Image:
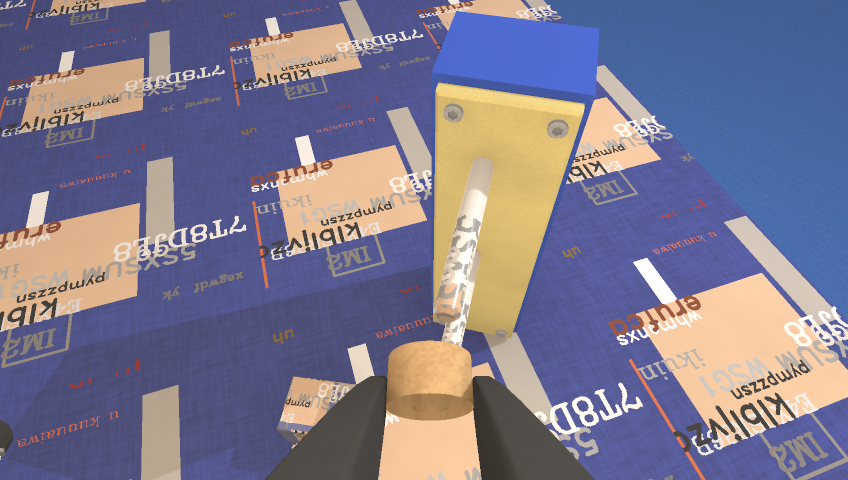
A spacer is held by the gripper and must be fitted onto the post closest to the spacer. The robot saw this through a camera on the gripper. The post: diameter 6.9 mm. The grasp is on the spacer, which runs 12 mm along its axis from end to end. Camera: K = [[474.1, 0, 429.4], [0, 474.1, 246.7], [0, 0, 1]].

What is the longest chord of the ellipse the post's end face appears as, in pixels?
19 px

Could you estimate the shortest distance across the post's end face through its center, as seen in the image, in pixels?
9 px

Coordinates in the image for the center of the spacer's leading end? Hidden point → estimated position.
(429, 357)

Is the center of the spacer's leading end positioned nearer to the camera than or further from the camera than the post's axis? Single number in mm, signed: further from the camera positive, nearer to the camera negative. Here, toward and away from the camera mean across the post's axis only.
3

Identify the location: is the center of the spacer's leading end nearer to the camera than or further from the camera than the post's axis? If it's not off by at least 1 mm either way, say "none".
further

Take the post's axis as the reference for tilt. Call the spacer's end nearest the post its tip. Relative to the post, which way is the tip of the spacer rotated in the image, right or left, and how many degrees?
Left, 13 degrees

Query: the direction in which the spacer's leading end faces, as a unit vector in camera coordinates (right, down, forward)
[0.00, -0.81, 0.59]

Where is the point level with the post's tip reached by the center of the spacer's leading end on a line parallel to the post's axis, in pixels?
(439, 320)
